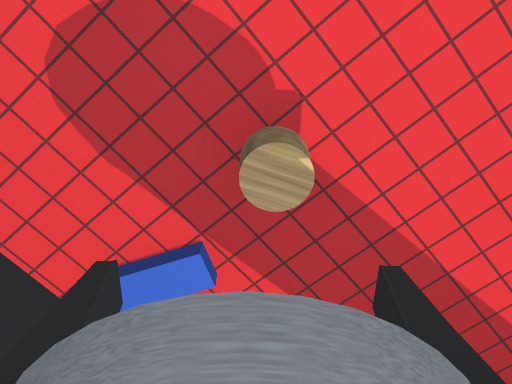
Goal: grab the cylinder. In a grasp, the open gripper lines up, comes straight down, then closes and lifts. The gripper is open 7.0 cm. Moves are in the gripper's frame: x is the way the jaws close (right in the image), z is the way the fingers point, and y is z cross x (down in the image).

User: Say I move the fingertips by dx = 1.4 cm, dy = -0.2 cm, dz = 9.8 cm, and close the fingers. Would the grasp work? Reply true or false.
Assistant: true
